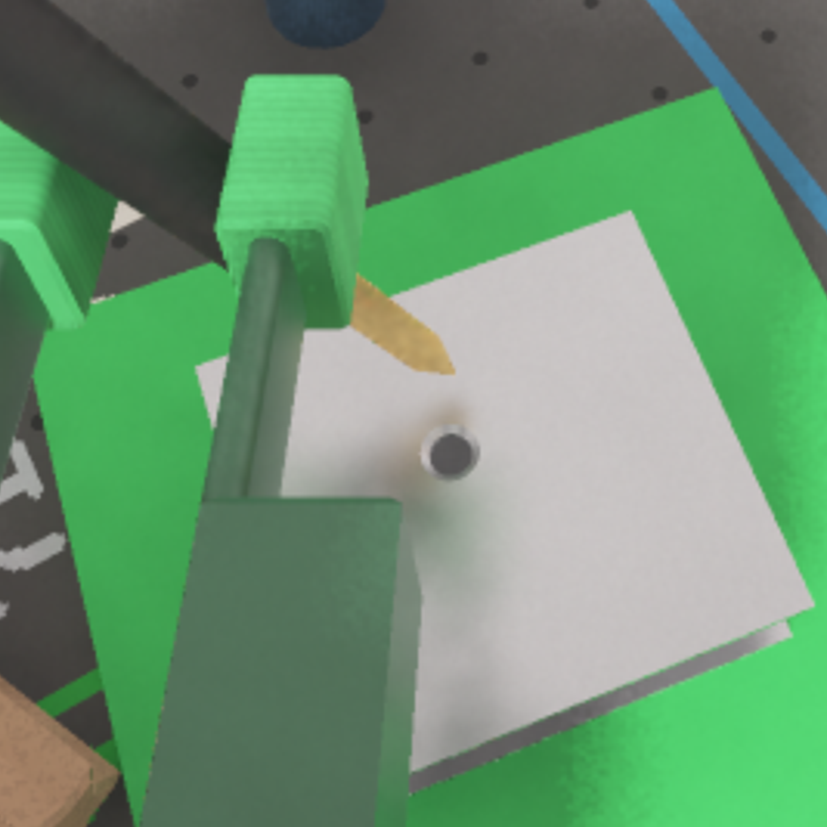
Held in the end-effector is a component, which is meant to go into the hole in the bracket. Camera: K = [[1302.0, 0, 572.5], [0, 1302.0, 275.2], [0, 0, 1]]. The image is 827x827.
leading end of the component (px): (453, 372)
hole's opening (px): (450, 452)
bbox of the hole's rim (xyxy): [428, 431, 471, 473]
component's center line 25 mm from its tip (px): (343, 292)
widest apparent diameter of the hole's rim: 44 px
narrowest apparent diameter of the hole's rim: 41 px
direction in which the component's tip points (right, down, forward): [0.38, 0.40, 0.83]
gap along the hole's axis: 6.4 mm
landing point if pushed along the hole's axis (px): (458, 390)
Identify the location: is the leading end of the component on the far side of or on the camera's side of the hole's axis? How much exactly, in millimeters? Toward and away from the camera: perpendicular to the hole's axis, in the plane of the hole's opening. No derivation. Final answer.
7.3 mm to the far side
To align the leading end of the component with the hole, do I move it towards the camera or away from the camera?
towards
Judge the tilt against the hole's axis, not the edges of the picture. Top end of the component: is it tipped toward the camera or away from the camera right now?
away
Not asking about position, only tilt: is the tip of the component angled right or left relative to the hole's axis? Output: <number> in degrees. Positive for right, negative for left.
+20
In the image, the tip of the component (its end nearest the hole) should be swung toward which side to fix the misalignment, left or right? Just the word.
left
